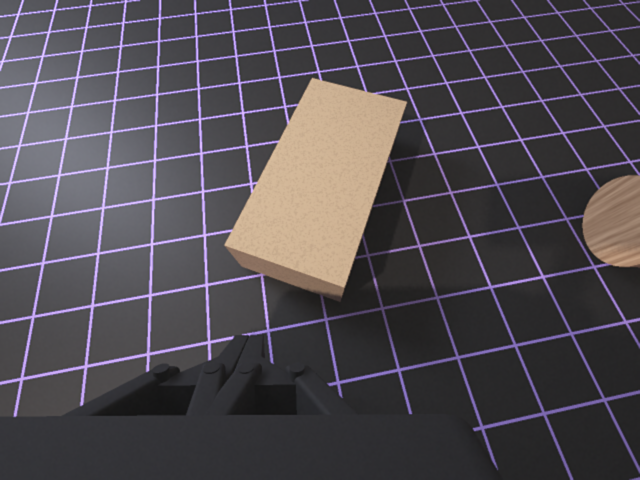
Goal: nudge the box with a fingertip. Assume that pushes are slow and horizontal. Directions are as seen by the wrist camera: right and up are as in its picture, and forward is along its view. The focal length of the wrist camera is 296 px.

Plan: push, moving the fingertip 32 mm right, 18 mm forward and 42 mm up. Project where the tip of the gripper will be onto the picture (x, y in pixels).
(331, 250)

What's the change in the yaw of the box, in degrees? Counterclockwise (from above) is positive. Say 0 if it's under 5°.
11
